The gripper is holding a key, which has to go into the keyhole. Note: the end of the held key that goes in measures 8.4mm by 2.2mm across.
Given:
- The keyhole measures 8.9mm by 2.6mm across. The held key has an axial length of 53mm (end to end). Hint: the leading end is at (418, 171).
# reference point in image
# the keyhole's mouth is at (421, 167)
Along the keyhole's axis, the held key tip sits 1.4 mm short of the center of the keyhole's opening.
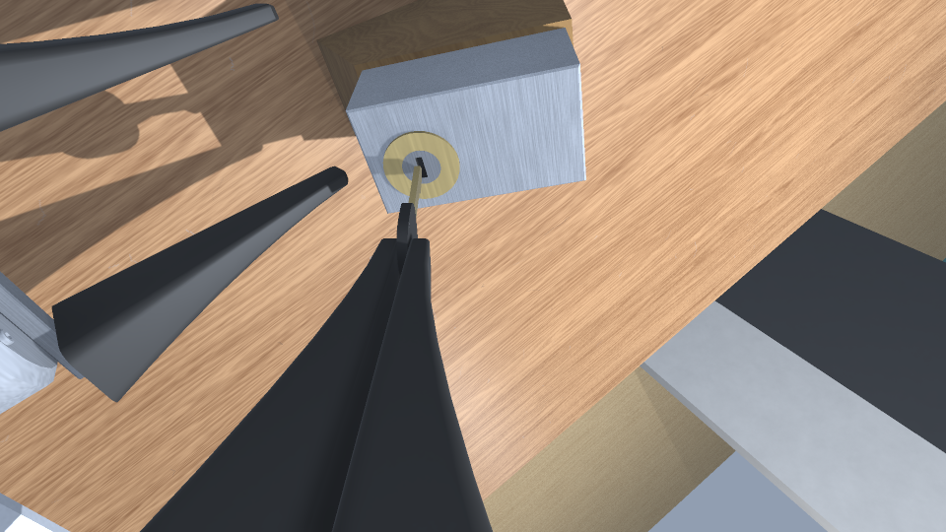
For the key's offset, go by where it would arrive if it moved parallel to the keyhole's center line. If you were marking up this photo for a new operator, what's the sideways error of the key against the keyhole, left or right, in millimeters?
Left, 0.8 mm
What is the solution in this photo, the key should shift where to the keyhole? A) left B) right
B
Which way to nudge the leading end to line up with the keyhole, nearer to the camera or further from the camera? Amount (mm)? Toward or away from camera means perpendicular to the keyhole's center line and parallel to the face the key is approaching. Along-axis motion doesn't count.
0.9 mm nearer
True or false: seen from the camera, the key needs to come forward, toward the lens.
True
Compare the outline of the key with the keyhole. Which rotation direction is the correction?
Counterclockwise
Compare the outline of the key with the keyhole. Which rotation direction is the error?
Clockwise
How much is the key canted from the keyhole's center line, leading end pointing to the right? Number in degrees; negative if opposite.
0
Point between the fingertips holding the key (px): (407, 254)
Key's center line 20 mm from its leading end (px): (414, 203)
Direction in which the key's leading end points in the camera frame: [0.00, -0.69, 0.72]
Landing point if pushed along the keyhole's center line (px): (419, 169)
